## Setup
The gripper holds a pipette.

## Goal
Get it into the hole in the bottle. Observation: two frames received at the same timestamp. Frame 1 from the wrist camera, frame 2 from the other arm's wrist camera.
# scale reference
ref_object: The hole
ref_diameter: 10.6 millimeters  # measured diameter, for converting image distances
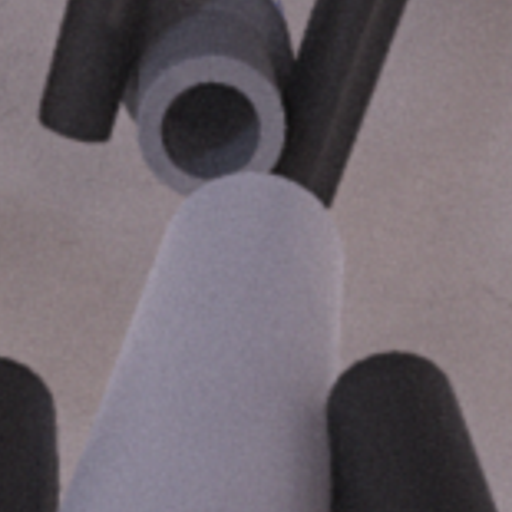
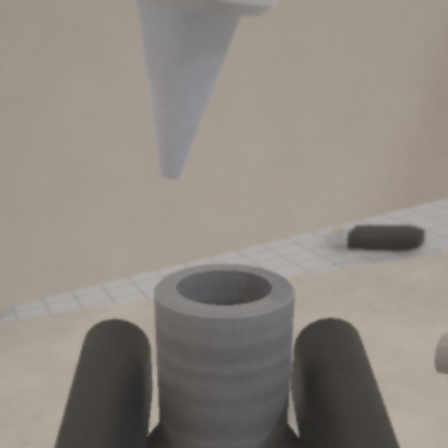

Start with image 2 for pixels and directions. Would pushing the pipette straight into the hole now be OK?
Not yet. Tilt the pipette's tail end 8.3° to the left, pivoting on its tip. Shift the pipette 5.7 mm to the right and 1.8 mm toward the viewer. Then push it straight in.
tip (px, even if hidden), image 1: [264, 202]
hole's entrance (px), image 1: [210, 131]
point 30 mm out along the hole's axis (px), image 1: [222, 244]
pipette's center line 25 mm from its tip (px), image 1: [245, 293]
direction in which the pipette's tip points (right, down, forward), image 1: [0.11, -0.47, 0.87]
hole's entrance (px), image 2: [224, 286]
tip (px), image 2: [169, 176]
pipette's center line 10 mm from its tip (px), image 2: [181, 73]
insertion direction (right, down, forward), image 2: [0.01, 0.87, 0.50]
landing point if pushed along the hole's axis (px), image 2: [172, 281]
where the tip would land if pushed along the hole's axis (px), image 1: [257, 162]

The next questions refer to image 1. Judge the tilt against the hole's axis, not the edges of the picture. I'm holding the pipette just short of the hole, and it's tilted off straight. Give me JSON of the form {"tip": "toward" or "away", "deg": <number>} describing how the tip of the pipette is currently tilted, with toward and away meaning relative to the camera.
{"tip": "away", "deg": 4.7}

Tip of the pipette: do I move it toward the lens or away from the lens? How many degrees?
Toward the lens, 4.7°

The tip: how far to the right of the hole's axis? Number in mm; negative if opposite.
4.4

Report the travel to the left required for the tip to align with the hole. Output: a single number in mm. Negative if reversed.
4.4
